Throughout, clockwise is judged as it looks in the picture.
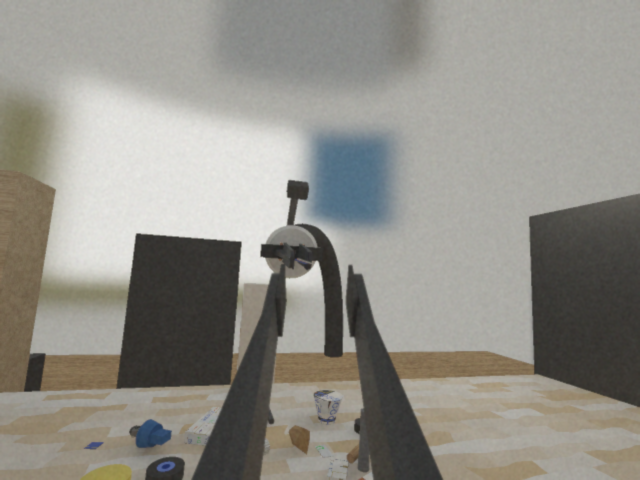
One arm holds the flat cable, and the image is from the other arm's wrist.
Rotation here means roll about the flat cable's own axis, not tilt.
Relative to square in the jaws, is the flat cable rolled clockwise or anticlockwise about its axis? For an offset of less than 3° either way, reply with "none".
clockwise
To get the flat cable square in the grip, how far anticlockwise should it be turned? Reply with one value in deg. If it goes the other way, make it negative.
+15
